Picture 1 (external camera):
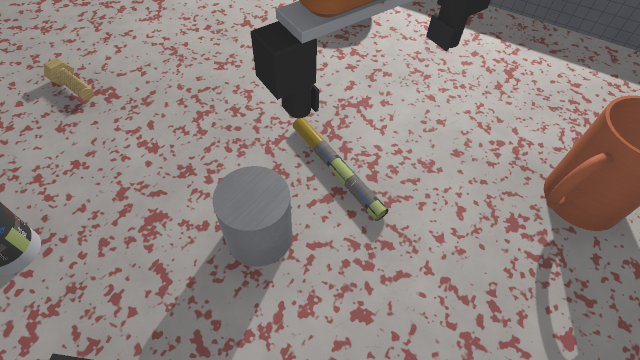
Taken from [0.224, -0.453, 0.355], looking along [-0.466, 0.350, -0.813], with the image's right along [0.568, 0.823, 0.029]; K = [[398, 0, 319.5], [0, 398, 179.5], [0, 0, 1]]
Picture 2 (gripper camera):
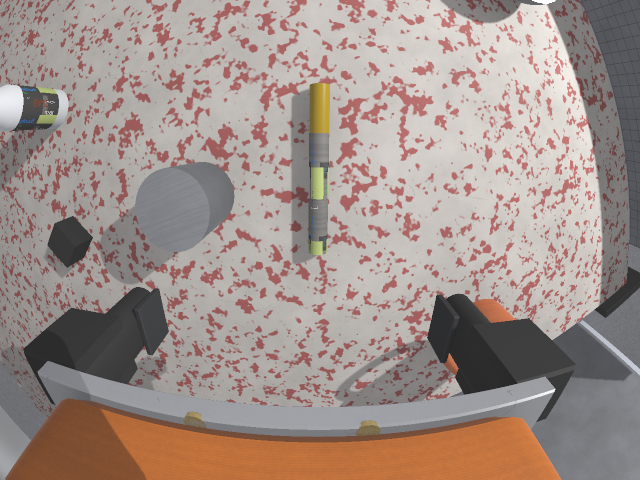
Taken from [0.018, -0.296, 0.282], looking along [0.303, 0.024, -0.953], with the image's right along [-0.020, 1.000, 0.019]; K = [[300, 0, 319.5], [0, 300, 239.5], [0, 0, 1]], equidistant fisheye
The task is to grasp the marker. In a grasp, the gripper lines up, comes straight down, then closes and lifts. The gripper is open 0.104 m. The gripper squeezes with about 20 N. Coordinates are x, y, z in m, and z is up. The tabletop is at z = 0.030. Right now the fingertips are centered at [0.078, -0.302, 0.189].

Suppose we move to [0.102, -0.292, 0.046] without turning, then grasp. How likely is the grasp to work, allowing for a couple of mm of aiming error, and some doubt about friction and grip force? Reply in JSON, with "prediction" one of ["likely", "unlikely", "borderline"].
{"prediction": "unlikely"}

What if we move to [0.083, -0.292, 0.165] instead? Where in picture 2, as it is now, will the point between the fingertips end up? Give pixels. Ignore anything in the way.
[322, 299]

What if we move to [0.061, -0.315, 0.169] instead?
[265, 255]
